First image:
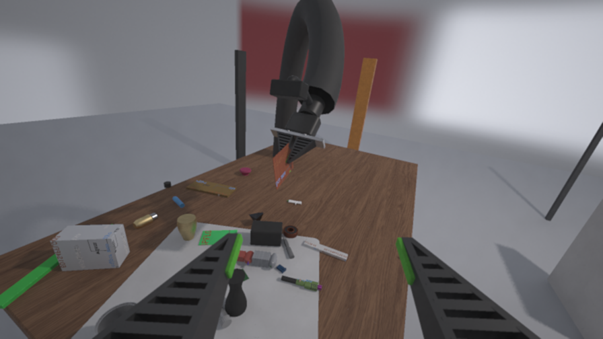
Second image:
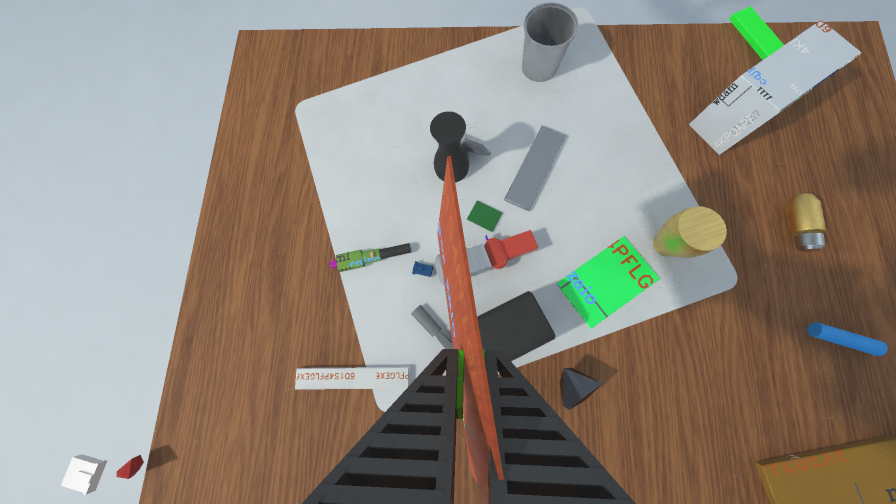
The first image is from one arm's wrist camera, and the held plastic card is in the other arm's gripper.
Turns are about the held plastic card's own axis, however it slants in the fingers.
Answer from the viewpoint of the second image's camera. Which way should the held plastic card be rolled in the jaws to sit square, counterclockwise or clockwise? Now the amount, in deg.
Counterclockwise, 8 deg
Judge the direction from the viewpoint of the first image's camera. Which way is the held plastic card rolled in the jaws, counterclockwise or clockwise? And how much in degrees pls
Counterclockwise, 8 deg
